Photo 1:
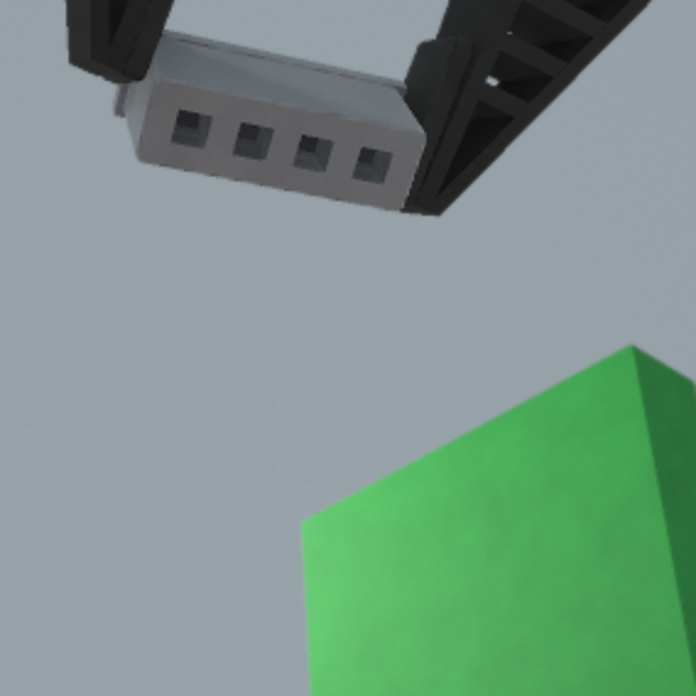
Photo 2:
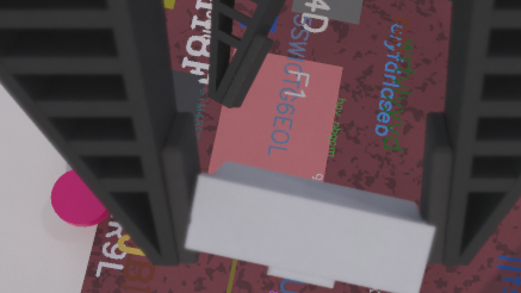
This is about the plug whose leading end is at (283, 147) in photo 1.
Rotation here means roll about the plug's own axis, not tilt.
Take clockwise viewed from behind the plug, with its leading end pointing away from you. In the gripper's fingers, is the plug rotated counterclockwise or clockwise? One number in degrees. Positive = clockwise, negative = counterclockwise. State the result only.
+13
